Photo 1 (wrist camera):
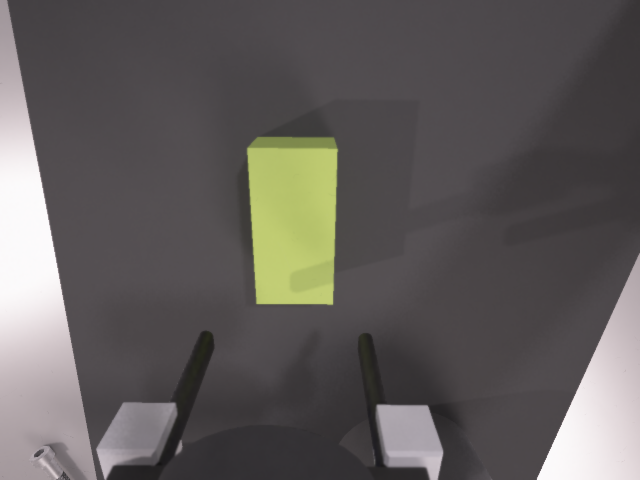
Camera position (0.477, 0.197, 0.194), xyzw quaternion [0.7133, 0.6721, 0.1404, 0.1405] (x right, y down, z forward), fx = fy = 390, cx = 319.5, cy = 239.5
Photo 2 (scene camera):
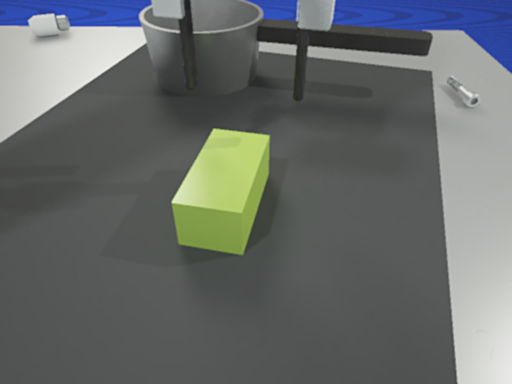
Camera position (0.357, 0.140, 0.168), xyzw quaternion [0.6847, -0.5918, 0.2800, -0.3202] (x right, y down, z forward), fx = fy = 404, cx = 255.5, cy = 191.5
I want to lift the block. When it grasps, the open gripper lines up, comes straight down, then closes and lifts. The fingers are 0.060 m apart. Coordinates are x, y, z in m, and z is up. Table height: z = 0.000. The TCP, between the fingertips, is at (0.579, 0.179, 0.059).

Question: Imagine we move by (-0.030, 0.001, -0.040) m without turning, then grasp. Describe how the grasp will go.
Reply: It's held firmly, and lifts cleanly.
